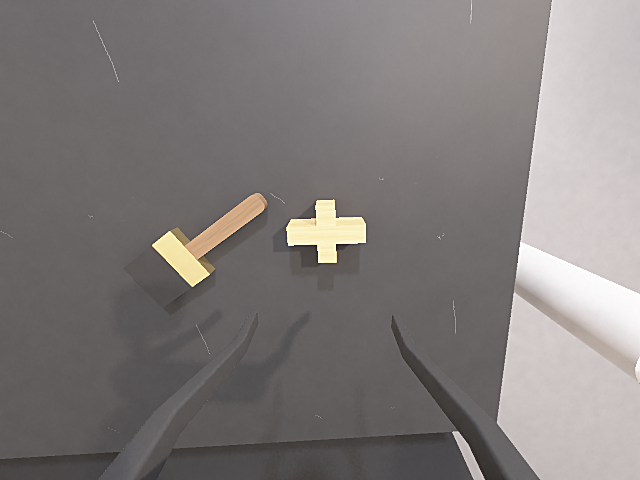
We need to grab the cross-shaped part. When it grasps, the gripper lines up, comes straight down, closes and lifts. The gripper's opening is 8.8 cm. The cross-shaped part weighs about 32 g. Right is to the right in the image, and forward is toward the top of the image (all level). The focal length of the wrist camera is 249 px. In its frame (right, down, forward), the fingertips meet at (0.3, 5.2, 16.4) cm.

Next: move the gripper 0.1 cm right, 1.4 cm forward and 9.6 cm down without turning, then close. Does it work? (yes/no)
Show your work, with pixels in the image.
Open fingertips: (282, 248) and (370, 249)
Their height above the table: 0.6 cm
Way in: clear.
The fingers overlap it by 2.4 cm from their tips.
Width at the pads: 1.6 cm
Once gripped, the pads press on it head-on.
Weight: about 32 g
Center of mass: (326, 230), 2.4 cm horizontally from the middle of where it's gripped
The pads can hold that.
Answer: yes

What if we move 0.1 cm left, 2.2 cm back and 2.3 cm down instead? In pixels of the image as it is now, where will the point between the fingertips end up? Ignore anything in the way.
(323, 324)

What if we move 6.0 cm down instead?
(325, 277)

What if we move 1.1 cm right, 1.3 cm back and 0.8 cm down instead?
(339, 327)

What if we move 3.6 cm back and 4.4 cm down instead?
(324, 323)
